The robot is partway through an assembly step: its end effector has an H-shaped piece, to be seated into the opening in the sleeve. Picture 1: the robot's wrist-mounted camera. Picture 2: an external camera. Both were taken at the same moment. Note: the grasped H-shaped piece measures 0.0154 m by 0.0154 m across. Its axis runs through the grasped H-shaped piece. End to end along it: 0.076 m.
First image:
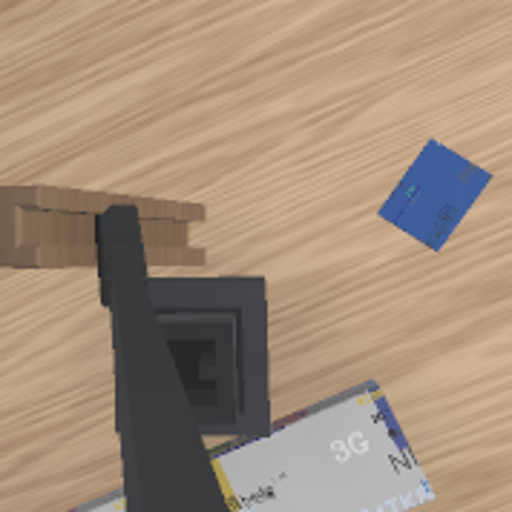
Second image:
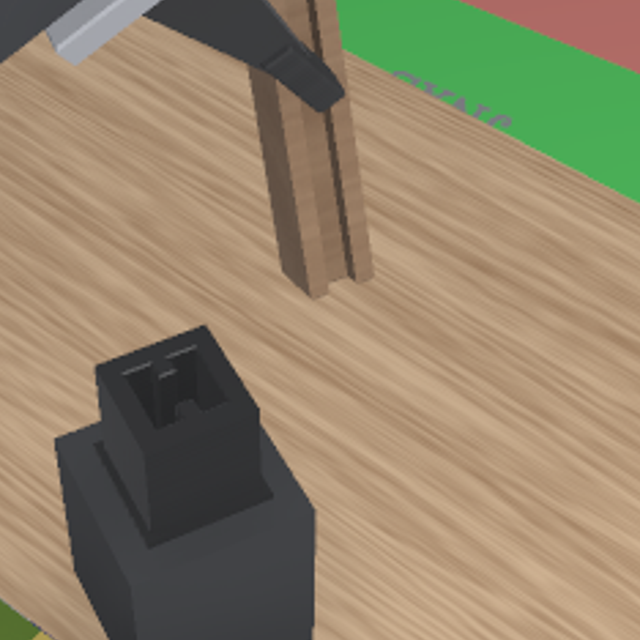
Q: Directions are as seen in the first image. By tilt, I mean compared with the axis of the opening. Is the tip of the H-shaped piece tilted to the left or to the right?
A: The tip is tilted to the right.
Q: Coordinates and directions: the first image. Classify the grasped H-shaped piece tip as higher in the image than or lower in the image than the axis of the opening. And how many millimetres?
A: Higher, 37.3 mm
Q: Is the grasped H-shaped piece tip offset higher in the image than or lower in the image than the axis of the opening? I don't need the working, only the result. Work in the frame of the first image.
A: Higher
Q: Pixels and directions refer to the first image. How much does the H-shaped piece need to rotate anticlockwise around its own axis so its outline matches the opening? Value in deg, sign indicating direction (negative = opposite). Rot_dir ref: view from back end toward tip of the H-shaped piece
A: 1
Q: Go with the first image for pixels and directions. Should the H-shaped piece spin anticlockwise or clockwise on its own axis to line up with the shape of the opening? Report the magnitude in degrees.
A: Anticlockwise, 1 degree
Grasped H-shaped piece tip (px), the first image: (178, 235)
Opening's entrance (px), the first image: (182, 372)
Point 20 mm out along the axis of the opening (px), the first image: (176, 382)
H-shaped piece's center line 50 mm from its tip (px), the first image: (76, 230)
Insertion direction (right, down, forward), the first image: [0.22, 0.03, 0.98]
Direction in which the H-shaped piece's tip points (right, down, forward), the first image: [0.55, 0.03, 0.84]
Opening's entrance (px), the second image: (175, 387)
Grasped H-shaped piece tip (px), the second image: (328, 277)
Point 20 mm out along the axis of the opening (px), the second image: (171, 327)
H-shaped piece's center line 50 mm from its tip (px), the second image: (295, 67)
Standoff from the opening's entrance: 19.0 mm
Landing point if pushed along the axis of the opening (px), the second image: (326, 334)
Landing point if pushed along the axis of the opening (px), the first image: (183, 236)
